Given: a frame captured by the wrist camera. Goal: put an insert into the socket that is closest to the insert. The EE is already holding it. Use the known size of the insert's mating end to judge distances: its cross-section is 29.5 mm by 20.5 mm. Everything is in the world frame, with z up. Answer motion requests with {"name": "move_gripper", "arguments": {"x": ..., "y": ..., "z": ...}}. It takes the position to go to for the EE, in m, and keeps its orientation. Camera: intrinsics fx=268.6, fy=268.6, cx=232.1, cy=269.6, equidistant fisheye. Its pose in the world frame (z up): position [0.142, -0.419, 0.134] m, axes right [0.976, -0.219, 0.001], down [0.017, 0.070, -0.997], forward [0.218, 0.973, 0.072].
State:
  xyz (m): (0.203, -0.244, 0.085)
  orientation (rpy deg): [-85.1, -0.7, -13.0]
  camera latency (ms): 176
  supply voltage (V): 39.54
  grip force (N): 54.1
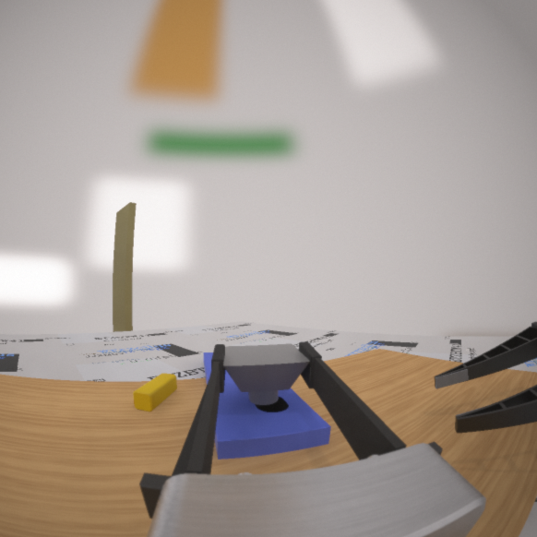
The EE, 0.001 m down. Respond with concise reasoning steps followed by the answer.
Now at (0.203, -0.244, 0.085)
Move by (0.000, 0.000, -0.001)
x: 0.203 + 0.000 = 0.203
y: -0.244 + 0.000 = -0.244
z: 0.085 - 0.001 = 0.084
Answer: {"name": "move_gripper", "arguments": {"x": 0.203, "y": -0.244, "z": 0.084}}
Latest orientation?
[-85.1, -0.7, -13.0]
